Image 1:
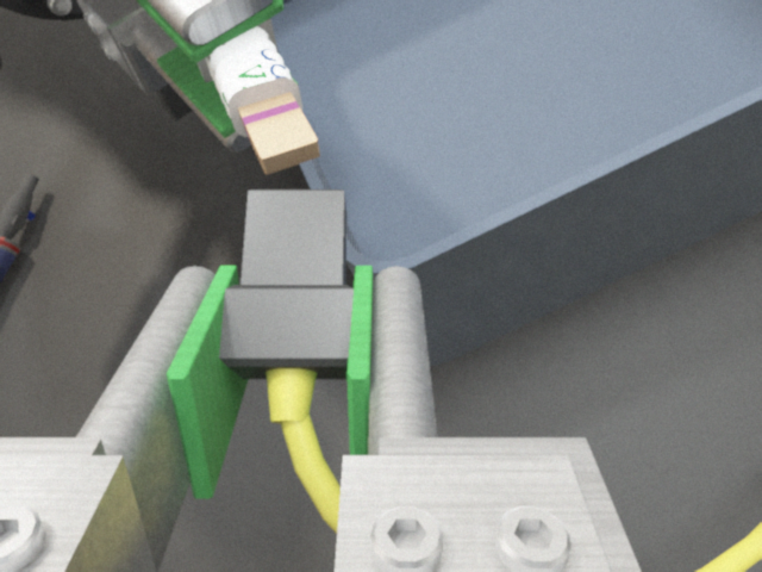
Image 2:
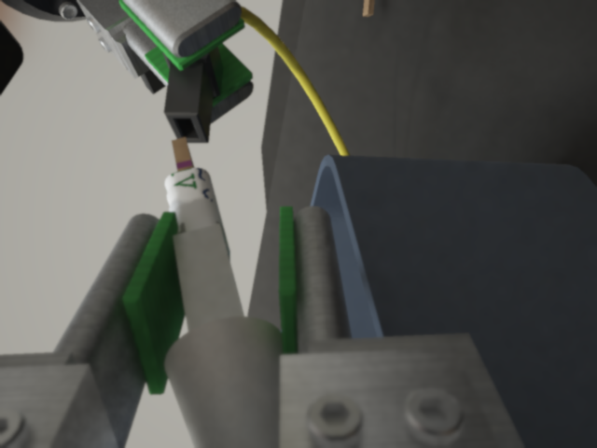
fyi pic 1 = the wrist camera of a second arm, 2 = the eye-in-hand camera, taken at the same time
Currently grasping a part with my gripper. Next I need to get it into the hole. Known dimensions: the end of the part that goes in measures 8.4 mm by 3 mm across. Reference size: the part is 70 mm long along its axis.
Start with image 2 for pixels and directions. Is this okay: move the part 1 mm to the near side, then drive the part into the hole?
No. That move goes the wrong way. Tilt the part's back end 11° left and 28° to the far side, pivoting on its leading end. Shift the part 1 mm to the far side. Then push it straight in.
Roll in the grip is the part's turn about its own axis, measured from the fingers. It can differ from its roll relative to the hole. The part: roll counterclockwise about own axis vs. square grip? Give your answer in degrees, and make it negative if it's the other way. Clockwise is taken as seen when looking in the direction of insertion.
2
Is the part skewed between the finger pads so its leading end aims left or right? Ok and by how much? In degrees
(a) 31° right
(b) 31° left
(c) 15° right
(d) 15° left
d
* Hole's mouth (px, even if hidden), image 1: [299, 200]
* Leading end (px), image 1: [291, 157]
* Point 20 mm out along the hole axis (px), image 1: [305, 79]
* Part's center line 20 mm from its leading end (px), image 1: [253, 83]
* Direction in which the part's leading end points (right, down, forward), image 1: [0.39, 0.72, -0.57]
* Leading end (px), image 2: [183, 153]
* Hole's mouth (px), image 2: [187, 129]
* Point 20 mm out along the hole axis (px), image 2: [177, 213]
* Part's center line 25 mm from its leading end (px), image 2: [200, 234]
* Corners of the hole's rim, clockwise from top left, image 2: [174, 119], [190, 119], [198, 139], [184, 139]
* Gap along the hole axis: 7 mm
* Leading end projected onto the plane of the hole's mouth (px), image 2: [186, 126]
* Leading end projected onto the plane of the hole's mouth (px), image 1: [289, 200]
